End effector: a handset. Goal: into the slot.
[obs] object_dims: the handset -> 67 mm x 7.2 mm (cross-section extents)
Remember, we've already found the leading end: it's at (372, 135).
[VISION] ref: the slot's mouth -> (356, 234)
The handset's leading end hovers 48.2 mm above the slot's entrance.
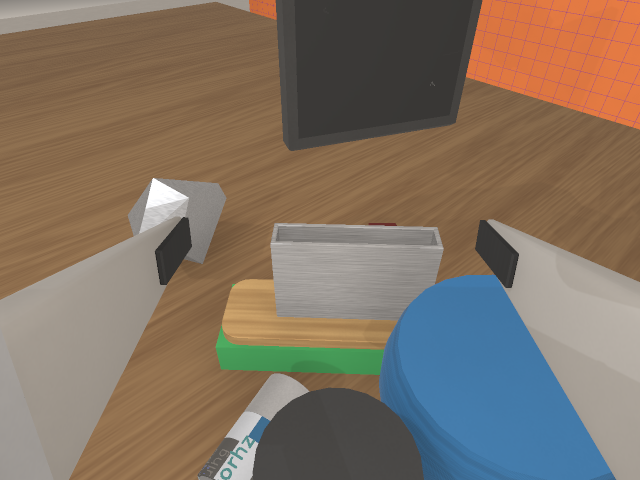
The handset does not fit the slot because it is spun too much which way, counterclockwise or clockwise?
counterclockwise

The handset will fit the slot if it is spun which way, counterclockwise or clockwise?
clockwise

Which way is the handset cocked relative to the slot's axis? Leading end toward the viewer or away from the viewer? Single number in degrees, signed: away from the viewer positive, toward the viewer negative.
0.0

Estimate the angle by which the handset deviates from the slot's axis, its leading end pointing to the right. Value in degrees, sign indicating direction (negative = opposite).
0.0
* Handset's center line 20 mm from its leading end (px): (377, 81)
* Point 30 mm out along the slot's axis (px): (360, 176)
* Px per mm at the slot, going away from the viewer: 1.4
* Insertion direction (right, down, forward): [-0.01, 0.77, 0.64]
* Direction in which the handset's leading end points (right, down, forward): [-0.01, 0.77, 0.64]
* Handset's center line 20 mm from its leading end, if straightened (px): (377, 81)
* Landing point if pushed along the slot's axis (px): (363, 235)
